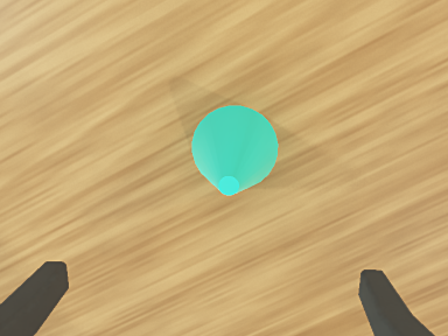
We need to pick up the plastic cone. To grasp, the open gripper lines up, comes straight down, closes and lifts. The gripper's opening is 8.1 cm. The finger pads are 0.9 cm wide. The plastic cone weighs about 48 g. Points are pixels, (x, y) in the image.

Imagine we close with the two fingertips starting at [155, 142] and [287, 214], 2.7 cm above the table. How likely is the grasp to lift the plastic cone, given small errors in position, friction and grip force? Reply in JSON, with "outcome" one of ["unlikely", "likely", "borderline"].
{"outcome": "borderline"}
